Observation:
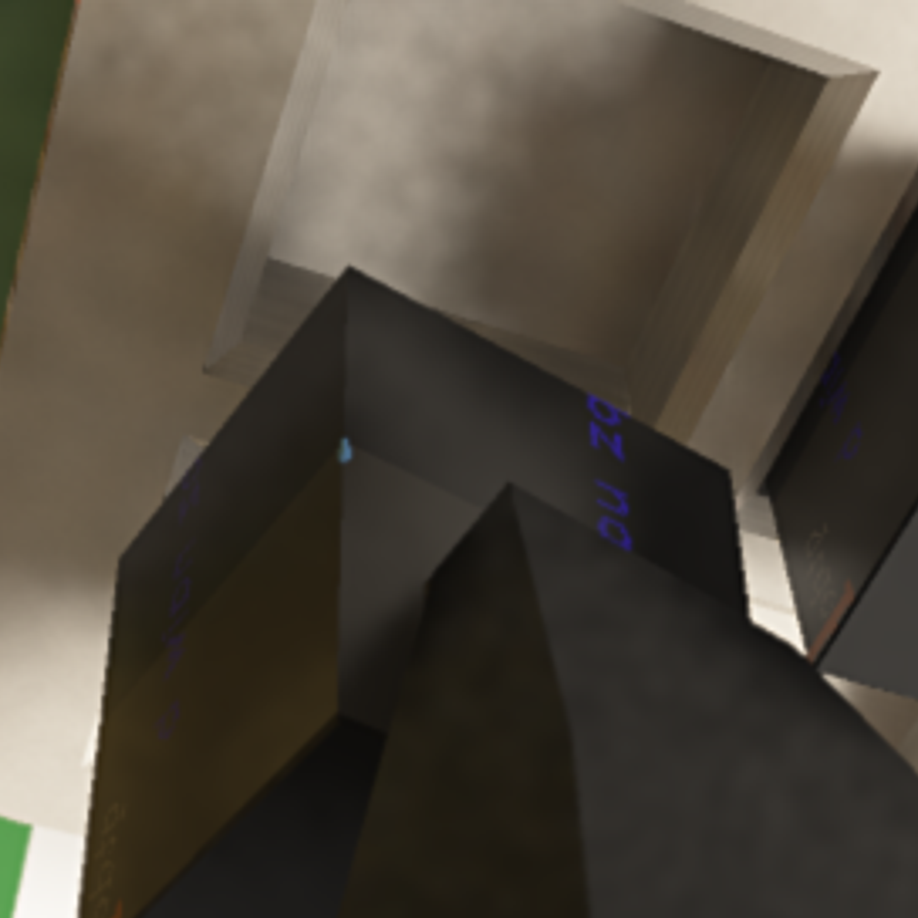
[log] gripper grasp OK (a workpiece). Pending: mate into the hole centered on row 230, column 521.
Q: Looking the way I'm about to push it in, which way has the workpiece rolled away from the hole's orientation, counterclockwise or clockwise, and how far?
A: Clockwise, 15°.

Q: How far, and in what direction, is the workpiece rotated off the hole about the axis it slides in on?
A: 15 degrees clockwise

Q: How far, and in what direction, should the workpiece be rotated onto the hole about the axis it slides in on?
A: 15 degrees counterclockwise

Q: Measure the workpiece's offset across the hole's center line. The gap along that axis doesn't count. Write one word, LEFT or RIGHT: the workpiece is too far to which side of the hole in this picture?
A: LEFT

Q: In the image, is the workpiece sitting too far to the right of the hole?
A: No

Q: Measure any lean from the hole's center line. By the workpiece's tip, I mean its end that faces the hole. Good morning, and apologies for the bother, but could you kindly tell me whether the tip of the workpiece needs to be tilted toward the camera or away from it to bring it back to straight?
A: Away

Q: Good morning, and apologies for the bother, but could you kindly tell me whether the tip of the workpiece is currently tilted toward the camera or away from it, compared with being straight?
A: Toward

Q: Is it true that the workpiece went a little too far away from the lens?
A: Yes

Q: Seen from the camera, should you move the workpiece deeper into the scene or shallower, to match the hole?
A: Shallower

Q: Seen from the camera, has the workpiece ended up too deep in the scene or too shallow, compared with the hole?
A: Too deep
